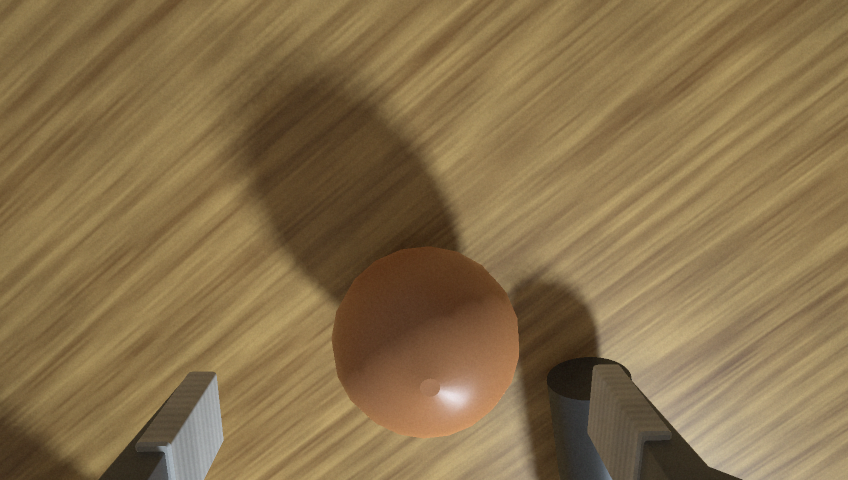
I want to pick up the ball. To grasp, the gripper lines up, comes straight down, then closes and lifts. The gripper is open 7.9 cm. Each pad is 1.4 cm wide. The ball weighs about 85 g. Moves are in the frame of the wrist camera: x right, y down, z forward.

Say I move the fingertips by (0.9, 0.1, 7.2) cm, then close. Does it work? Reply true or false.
true

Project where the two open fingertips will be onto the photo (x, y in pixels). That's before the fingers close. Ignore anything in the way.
(322, 347) and (553, 344)

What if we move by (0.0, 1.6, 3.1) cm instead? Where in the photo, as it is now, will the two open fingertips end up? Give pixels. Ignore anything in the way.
(263, 431) and (555, 425)

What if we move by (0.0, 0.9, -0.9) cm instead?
(204, 466) and (602, 457)

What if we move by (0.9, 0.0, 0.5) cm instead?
(270, 400) and (624, 393)
